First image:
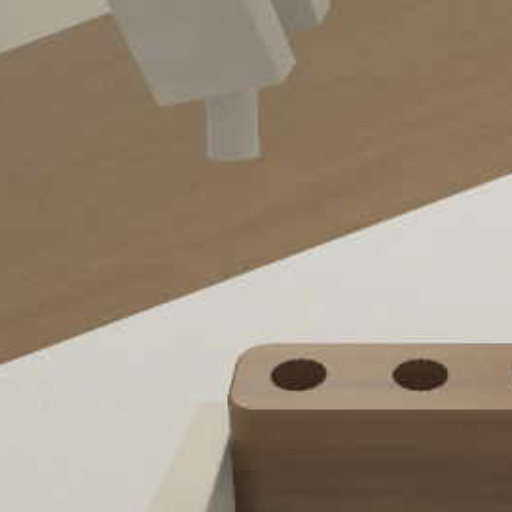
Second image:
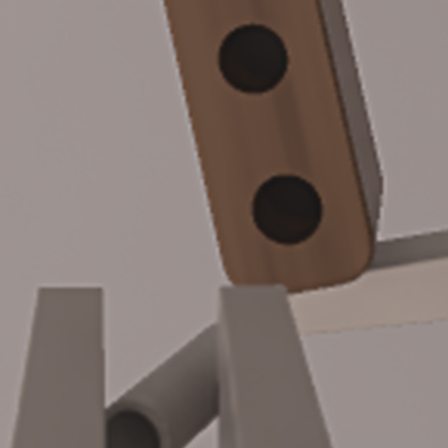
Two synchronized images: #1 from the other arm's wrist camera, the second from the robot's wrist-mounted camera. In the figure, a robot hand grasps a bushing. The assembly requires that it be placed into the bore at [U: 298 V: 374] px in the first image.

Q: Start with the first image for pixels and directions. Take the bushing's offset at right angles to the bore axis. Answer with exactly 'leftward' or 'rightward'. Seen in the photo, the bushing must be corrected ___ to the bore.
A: rightward
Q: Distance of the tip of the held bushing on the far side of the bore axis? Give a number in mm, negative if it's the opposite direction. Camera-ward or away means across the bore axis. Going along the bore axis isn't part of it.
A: +6.2
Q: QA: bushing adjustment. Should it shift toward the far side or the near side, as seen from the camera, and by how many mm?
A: Near side, 6.2 mm
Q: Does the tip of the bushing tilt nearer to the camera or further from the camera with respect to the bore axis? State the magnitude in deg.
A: 14° nearer
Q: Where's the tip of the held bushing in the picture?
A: (233,156)
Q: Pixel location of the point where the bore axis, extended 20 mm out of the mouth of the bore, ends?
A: (292,237)
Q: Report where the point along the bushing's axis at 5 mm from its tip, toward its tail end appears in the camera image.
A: (232,116)
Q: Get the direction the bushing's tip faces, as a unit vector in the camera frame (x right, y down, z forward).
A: [0.01, 0.99, 0.14]
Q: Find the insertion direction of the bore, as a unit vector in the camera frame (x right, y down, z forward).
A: [0.00, 0.93, 0.37]
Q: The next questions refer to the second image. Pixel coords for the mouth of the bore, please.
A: (287,209)
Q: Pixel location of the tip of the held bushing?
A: (228,356)
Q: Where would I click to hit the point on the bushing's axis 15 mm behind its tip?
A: (171,406)
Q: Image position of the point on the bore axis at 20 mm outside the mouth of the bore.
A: (273,244)
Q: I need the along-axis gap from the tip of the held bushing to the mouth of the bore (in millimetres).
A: 28.7
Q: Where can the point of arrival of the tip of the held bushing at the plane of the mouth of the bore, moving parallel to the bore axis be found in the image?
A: (254,291)
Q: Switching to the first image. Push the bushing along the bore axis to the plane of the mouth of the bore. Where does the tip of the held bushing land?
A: (245,352)
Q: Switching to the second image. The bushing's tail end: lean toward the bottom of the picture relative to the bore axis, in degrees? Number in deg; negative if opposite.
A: +3
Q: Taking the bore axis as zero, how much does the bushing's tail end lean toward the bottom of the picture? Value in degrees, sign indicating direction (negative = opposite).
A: +3
